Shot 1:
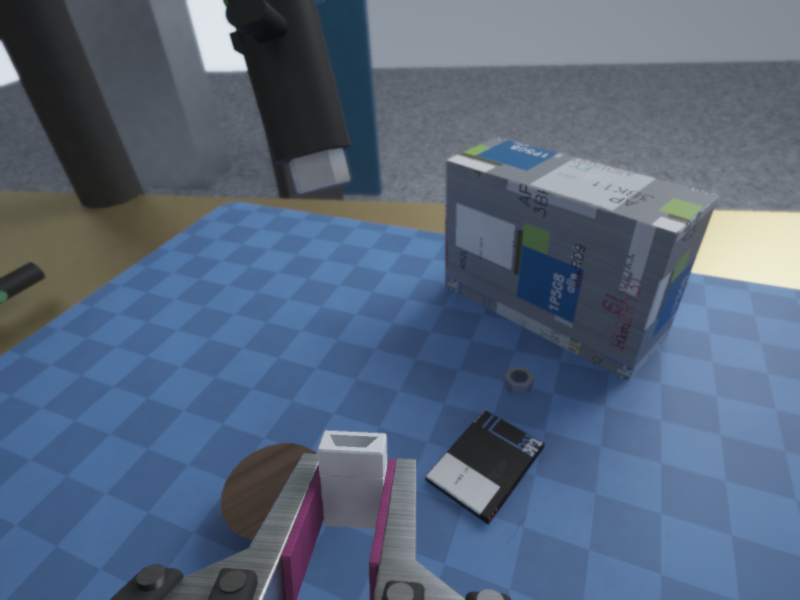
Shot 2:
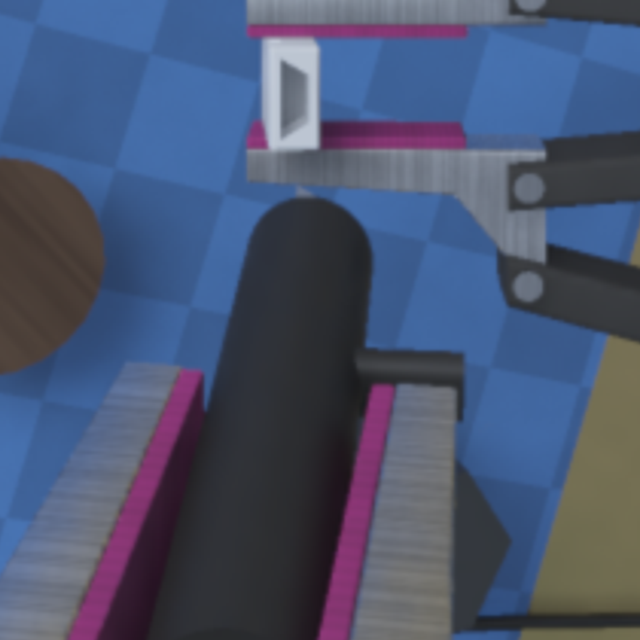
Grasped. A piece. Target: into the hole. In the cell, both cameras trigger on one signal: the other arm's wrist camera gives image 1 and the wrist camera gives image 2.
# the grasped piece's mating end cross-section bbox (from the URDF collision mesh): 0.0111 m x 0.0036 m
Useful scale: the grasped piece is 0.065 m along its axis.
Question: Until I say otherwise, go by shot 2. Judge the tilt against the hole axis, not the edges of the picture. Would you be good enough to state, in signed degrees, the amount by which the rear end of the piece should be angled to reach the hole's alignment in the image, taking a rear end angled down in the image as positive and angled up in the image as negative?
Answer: -14°
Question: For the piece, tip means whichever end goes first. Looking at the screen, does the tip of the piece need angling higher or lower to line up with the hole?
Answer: Lower
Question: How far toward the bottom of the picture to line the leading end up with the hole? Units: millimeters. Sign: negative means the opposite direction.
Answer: -3.3
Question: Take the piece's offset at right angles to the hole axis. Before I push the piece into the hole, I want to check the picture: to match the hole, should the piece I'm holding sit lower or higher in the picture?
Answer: higher
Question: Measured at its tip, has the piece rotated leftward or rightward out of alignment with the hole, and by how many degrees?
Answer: Rightward, 10°
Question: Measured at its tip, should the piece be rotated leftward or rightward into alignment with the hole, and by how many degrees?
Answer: Leftward, 10°
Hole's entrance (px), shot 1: (352, 441)
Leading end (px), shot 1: (321, 187)
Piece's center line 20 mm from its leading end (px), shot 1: (292, 79)
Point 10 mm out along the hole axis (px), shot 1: (350, 405)
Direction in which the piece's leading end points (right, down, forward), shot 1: [0.24, 0.95, 0.21]
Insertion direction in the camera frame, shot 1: [0.01, 0.92, 0.40]
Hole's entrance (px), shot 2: (294, 99)
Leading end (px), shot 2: (314, 230)
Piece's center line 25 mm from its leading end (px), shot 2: (291, 367)
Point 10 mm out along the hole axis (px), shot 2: (299, 112)
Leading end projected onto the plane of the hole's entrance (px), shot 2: (281, 122)
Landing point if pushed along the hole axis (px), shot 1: (339, 435)
